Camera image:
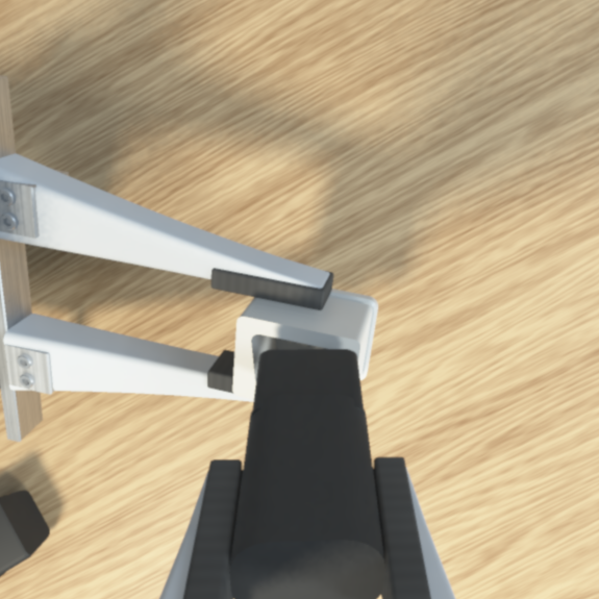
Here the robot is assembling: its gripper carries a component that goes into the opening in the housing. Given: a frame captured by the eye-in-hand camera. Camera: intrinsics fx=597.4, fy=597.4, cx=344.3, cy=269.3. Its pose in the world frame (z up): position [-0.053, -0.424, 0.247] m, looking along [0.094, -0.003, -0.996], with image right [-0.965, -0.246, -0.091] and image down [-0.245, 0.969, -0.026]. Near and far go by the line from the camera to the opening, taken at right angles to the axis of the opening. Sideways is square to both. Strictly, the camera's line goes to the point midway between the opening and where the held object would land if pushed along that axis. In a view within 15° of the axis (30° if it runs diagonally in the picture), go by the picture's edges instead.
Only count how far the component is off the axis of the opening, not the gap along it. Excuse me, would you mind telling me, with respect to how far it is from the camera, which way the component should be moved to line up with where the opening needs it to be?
Farther from the camera

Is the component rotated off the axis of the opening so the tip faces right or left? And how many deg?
left, 14.2°

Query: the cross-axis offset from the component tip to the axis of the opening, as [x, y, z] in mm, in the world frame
[5.4, 3.2, -1.5]

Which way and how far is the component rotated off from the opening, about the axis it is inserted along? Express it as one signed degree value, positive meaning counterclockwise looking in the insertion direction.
+5.3°

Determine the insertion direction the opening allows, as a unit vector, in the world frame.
[0.00, -0.42, -0.91]

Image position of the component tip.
(308, 375)

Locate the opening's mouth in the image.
(294, 369)

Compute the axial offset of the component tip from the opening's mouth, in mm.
5.9 mm

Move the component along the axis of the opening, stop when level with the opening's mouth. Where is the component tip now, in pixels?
(313, 364)

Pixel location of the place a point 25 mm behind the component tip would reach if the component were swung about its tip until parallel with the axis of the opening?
(284, 429)

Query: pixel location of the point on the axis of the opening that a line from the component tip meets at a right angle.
(288, 380)
